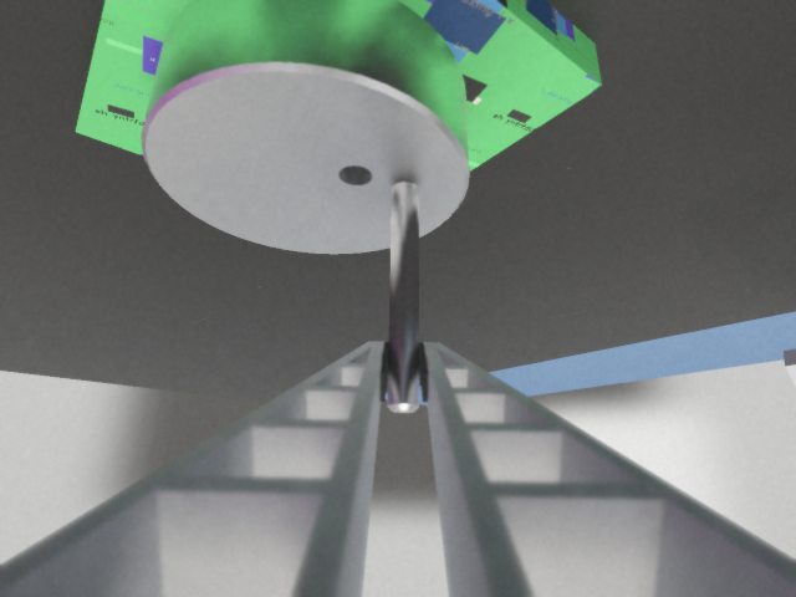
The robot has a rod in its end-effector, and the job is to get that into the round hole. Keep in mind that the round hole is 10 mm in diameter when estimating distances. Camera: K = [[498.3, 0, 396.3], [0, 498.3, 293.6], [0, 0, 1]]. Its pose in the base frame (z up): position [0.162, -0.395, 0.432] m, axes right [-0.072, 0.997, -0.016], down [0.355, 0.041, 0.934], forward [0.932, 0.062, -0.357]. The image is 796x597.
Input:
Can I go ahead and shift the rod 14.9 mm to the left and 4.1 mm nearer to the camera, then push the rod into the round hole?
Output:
Yes. It's already straight, so go ahead.
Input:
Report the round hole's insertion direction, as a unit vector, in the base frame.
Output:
[0.00, 0.00, -1.00]
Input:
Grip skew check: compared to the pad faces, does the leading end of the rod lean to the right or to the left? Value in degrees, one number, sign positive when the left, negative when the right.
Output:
0.0
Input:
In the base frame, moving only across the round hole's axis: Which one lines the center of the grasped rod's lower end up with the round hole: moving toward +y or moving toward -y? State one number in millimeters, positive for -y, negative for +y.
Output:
15.0
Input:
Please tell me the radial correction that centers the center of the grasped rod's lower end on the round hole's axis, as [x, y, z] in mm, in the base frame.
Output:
[-3.7, -15.0, 0.0]
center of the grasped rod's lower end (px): (405, 186)
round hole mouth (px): (355, 175)
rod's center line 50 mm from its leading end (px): (403, 347)
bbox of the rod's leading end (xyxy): [396, 180, 415, 191]
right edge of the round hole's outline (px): (372, 176)
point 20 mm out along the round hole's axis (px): (352, 236)
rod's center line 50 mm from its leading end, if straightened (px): (403, 347)
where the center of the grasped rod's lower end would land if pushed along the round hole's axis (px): (405, 185)
